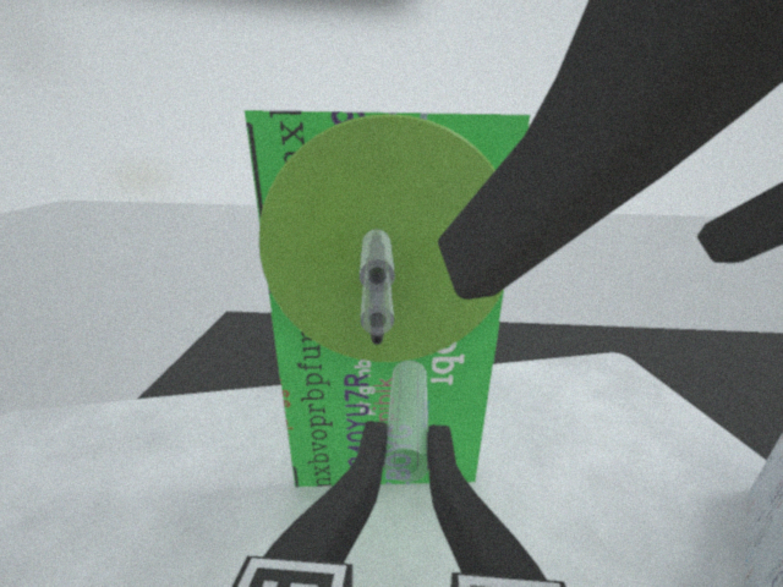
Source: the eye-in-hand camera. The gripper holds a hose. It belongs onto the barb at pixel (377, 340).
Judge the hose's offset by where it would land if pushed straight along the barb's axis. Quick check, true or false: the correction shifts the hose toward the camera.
True

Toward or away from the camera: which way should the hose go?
Toward the camera

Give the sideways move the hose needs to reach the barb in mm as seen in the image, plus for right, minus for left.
-11.4 mm

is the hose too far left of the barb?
no

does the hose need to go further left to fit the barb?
yes

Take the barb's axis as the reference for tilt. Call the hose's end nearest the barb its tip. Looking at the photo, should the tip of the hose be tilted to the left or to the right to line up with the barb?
To the left.
